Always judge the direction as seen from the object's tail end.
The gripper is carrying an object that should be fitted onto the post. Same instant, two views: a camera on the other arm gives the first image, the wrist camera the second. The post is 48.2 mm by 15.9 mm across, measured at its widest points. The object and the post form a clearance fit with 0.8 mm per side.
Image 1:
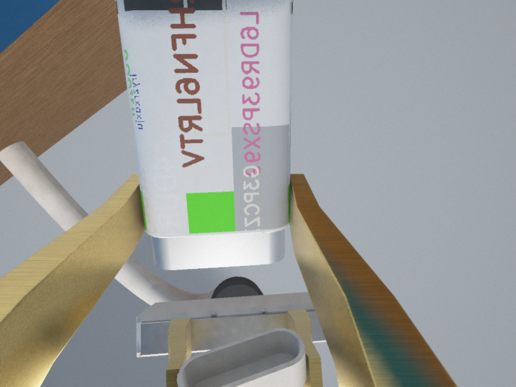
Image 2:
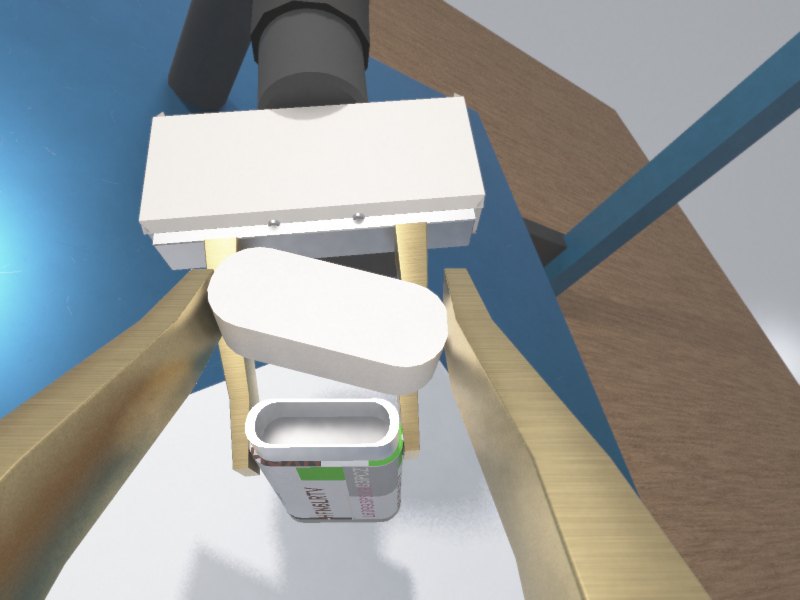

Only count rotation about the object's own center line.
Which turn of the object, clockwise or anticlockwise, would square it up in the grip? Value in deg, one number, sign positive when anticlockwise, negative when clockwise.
14

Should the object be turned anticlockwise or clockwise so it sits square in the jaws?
anticlockwise
